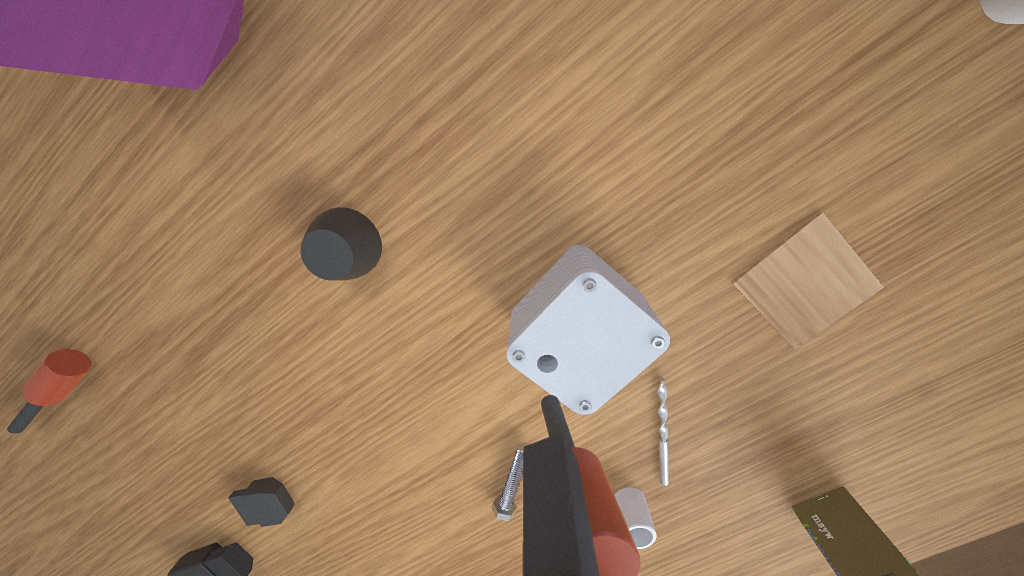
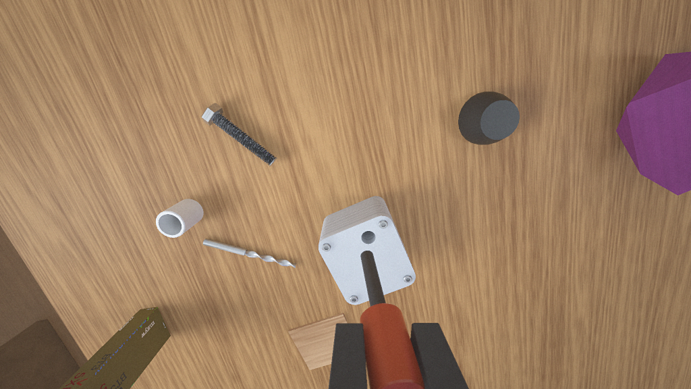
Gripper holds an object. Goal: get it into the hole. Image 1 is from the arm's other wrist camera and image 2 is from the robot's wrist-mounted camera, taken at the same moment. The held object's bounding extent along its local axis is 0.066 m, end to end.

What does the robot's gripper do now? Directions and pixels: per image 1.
Swing the object's rear end 7° left and 8° to the far side, pivoting on its leading end. Shift the object 0.25 cm to the near side. Then push it straight in.
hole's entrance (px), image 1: [547, 363]
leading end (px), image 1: [549, 402]
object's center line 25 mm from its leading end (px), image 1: [562, 444]
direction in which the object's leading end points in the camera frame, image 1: [-0.06, -0.22, 0.97]
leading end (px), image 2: [366, 255]
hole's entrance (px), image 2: [368, 237]
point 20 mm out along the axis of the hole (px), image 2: [371, 255]
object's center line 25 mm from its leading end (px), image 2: [375, 292]
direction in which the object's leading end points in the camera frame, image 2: [-0.08, -0.45, 0.89]
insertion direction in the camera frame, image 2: [0.01, -0.30, 0.95]
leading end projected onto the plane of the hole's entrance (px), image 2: [364, 236]
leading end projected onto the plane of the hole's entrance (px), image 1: [547, 369]
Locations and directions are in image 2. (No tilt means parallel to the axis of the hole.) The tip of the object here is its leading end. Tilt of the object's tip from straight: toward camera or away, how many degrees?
Toward, 10°
